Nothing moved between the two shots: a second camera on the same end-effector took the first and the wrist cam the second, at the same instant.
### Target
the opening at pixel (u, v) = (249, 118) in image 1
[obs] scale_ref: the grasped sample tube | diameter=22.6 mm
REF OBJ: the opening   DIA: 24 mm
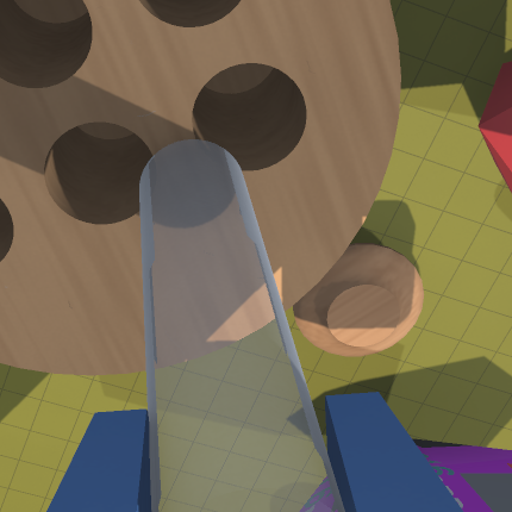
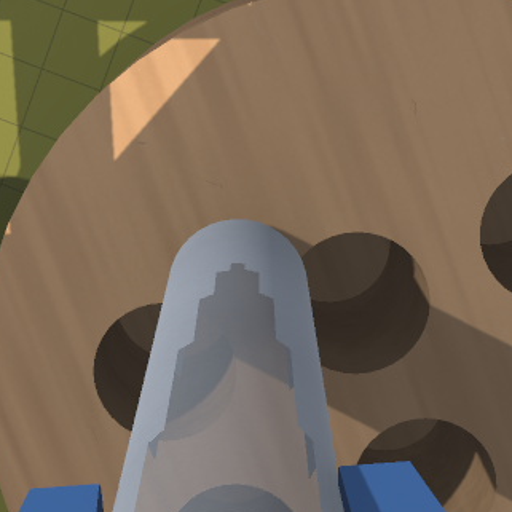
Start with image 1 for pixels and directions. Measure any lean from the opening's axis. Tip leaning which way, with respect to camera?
Away from the camera.

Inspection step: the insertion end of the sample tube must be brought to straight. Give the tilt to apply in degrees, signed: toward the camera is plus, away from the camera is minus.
2°

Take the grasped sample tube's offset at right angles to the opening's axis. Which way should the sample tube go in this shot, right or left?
It should go right.

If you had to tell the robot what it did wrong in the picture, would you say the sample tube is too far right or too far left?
I'd say it's too far left.

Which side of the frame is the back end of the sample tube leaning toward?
Right

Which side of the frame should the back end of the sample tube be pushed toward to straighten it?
Left

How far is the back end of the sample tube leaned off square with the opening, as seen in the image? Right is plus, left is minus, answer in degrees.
2°

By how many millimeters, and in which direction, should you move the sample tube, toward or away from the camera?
13.2 mm toward the camera

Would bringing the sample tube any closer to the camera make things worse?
No

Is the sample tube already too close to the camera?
No
